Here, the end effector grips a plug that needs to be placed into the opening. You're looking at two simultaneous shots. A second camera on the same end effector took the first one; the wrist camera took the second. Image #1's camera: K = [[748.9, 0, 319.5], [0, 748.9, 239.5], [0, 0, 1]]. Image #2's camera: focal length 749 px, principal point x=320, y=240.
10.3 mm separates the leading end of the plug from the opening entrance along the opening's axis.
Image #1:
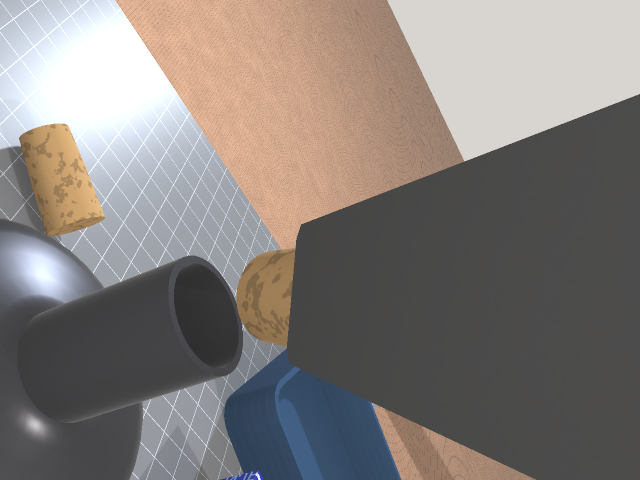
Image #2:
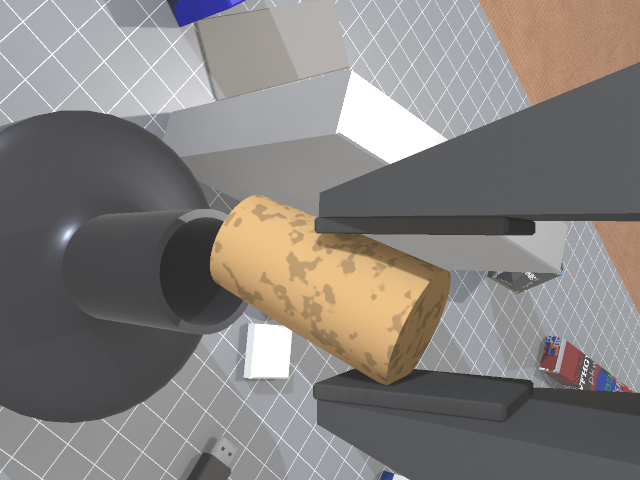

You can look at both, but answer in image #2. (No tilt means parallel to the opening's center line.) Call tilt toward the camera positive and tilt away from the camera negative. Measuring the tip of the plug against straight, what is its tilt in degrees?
+22°
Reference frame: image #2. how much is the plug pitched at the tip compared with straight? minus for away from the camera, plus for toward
+22°
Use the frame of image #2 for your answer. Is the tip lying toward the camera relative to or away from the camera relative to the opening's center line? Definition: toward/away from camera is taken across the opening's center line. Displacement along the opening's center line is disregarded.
Toward
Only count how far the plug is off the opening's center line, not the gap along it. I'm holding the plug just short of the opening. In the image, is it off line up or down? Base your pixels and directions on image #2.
up
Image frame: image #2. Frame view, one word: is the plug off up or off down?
up
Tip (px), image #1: x=274, y=296
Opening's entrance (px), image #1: x=208, y=314
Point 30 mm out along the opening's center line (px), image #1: x=367, y=258
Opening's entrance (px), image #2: x=207, y=271
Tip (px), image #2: x=242, y=240
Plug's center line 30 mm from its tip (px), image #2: x=409, y=324
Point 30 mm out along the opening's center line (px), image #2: x=331, y=278
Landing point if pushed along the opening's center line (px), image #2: x=204, y=240
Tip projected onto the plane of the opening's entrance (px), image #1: x=224, y=314
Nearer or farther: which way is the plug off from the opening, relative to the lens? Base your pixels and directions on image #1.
Farther
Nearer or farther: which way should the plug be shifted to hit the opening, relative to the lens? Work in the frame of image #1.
Nearer
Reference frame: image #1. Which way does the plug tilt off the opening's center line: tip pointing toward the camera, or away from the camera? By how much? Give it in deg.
Away, 29 deg
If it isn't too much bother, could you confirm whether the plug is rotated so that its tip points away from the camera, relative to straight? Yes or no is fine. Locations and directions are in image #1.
Yes
